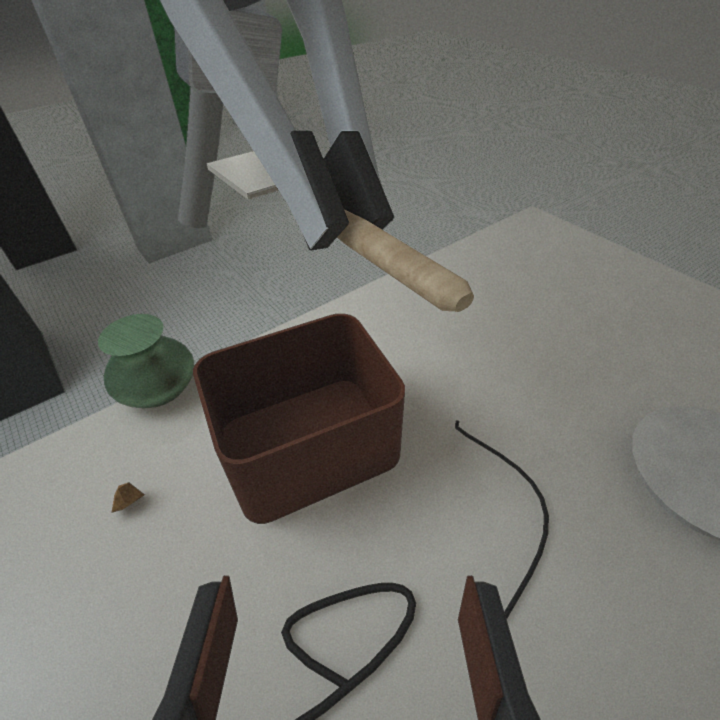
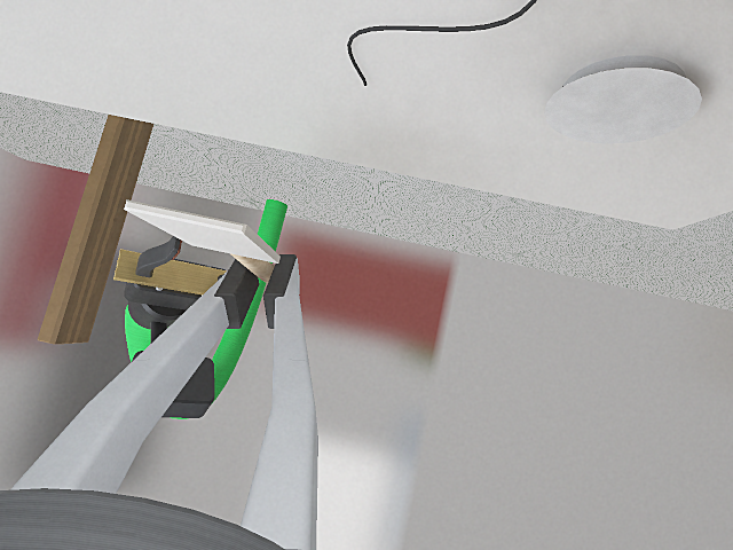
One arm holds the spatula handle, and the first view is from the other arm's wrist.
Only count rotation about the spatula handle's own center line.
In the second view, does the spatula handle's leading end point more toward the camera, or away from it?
Away
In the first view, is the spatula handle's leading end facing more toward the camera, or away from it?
Toward
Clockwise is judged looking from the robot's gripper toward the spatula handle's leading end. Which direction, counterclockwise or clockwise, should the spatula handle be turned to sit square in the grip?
Counterclockwise
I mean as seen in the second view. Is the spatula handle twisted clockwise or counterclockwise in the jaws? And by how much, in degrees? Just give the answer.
Clockwise, 12°
